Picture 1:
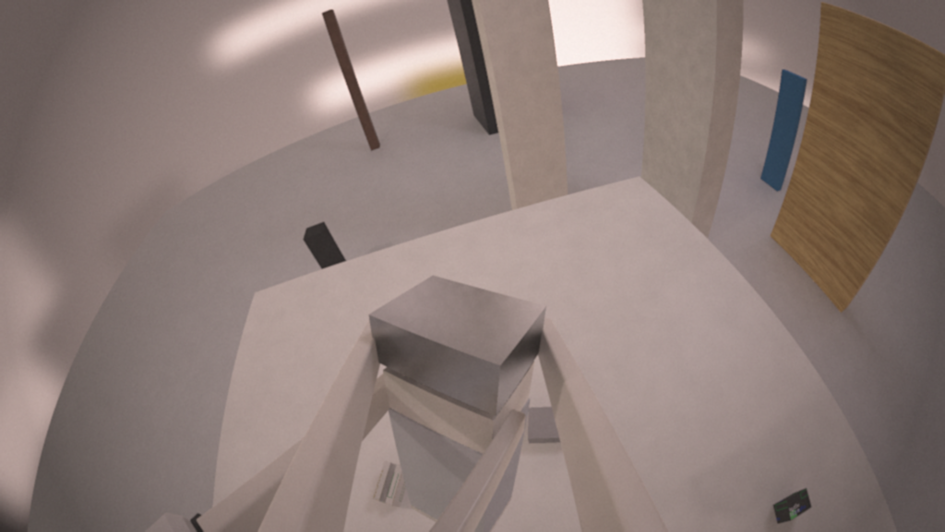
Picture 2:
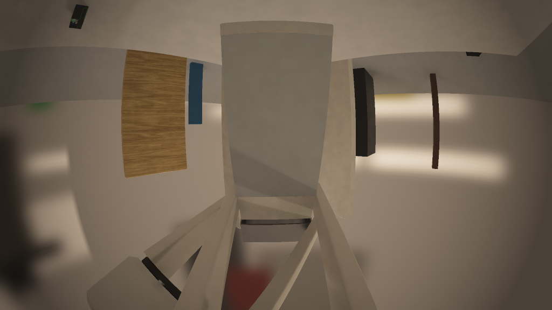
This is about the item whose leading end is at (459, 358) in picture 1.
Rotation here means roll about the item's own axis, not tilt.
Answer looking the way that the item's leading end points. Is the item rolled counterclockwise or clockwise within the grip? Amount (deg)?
clockwise, 32 degrees
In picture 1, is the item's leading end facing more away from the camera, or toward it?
away
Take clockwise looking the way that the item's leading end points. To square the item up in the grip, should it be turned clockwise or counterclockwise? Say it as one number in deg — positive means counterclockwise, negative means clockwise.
32
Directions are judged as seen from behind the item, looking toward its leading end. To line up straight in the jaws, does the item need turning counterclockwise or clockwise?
counterclockwise
